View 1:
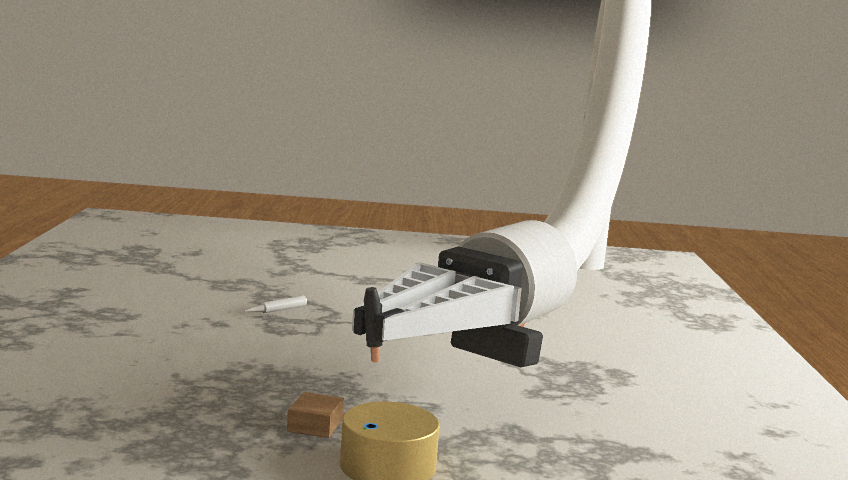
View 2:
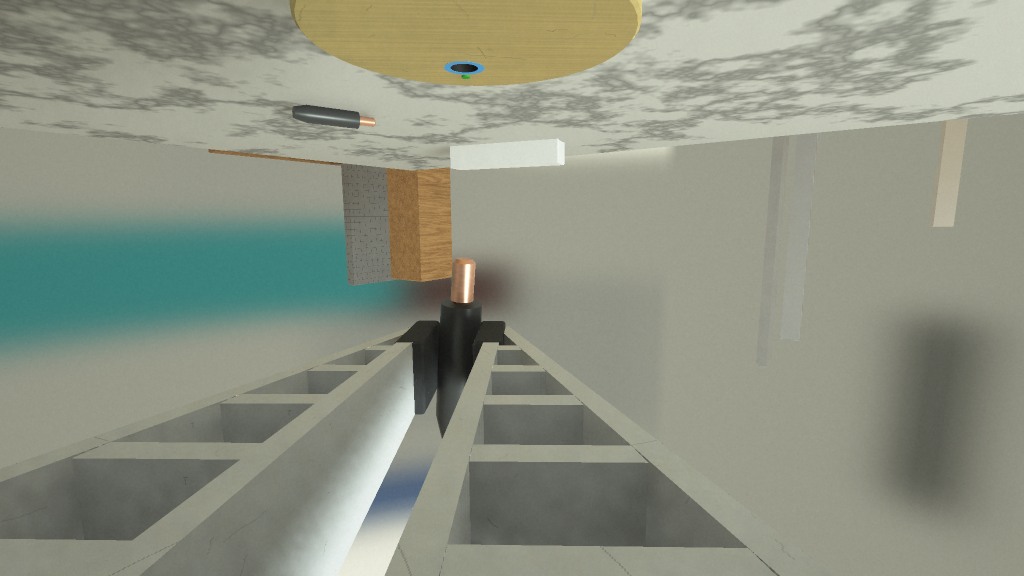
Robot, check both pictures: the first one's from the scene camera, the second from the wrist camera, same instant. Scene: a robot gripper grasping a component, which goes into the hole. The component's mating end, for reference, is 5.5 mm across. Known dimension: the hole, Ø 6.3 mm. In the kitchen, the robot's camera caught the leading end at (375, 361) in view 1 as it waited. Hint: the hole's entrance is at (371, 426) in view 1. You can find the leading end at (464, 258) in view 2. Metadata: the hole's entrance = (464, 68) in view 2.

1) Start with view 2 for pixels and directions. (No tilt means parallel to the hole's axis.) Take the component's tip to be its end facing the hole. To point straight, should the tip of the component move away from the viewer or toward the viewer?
away
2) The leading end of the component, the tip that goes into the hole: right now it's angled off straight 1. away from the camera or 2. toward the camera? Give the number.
2
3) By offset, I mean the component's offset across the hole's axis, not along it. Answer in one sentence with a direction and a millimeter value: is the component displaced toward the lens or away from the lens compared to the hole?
It is displaced 1.1 mm toward the lens.
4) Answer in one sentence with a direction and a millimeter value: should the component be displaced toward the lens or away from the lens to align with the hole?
It should be displaced 1.1 mm away from the lens.
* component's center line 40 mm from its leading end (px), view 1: (371, 300)
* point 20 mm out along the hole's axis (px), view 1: (373, 396)
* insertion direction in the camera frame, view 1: [-0.07, 0.97, 0.24]
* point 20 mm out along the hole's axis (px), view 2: (466, 158)
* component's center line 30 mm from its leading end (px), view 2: (457, 375)
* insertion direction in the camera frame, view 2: [-0.01, -0.99, -0.15]
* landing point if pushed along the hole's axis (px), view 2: (460, 66)
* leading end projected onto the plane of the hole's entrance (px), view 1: (371, 425)
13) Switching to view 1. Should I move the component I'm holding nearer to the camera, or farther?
I should move it nearer.
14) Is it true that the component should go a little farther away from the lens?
No
